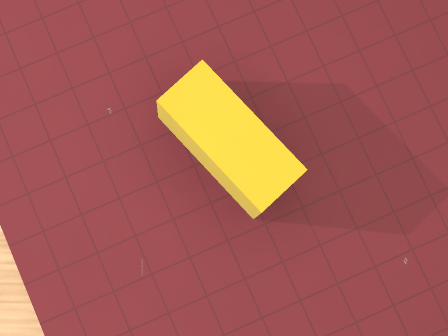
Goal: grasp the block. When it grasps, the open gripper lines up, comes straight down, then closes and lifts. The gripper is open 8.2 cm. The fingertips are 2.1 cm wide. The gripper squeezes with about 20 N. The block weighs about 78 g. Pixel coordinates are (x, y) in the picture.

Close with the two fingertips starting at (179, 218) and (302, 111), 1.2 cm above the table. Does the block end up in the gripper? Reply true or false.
true
